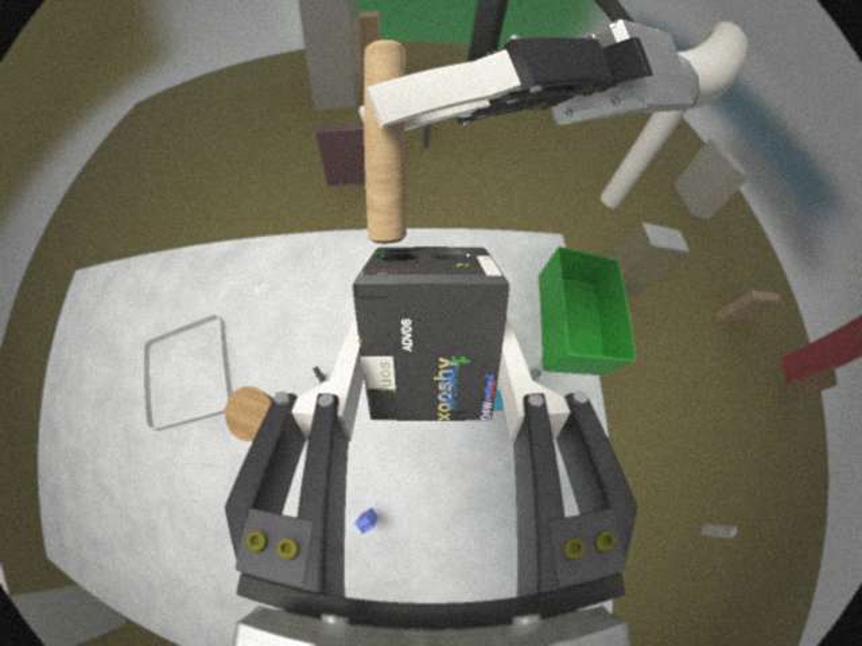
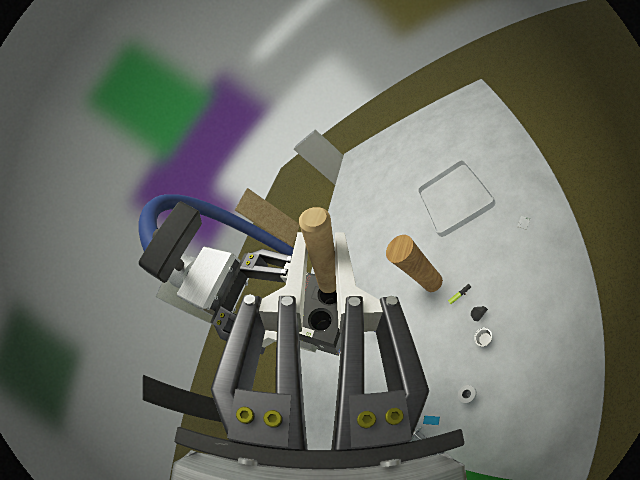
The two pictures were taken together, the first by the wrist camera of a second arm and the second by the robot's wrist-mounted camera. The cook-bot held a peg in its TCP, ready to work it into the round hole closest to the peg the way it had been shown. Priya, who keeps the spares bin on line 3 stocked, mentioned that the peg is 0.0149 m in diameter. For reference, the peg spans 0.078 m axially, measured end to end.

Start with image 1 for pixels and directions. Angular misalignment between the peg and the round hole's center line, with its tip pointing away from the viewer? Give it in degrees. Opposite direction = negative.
0
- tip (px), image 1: [387, 240]
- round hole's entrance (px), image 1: [400, 254]
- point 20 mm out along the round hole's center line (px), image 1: [399, 205]
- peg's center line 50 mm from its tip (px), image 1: [384, 112]
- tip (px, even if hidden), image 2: [328, 284]
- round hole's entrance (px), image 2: [329, 294]
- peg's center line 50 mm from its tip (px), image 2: [321, 249]
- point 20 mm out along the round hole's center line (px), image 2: [327, 283]
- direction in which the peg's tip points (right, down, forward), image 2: [0.12, 0.56, 0.82]
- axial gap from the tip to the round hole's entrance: 6 mm
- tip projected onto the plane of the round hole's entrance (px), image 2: [329, 287]
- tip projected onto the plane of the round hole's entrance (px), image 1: [388, 256]
